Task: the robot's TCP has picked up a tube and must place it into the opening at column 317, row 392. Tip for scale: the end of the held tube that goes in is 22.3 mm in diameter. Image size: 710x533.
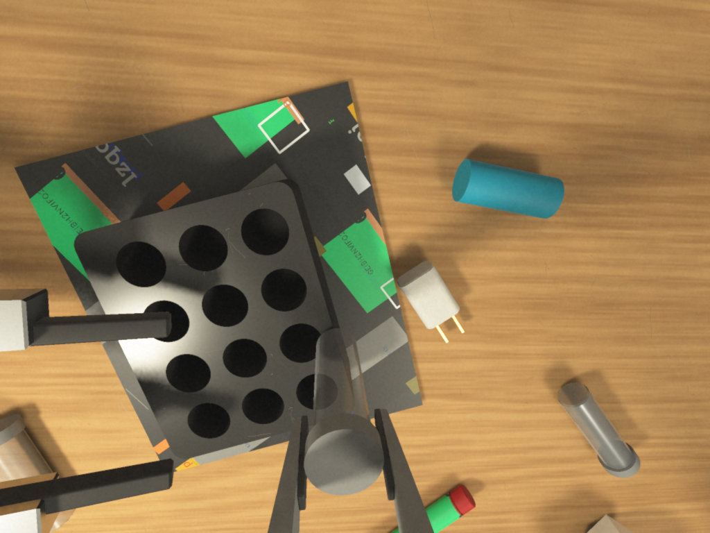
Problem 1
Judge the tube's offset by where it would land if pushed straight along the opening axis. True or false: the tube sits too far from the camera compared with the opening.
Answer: False
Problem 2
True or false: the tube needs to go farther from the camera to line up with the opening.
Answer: True
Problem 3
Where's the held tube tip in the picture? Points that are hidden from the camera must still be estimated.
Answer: [336, 346]
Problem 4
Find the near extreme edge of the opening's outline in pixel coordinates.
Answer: [316, 373]
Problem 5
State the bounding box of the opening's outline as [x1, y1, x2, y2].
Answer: [296, 373, 337, 409]
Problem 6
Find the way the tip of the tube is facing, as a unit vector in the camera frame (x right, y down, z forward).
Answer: [-0.08, -0.26, 0.96]
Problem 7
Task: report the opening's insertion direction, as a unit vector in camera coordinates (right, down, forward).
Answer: [-0.08, -0.26, 0.96]
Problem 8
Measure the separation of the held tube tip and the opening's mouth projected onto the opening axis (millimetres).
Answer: 1.3 mm
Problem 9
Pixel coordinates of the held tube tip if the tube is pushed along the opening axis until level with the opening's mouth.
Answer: [336, 344]
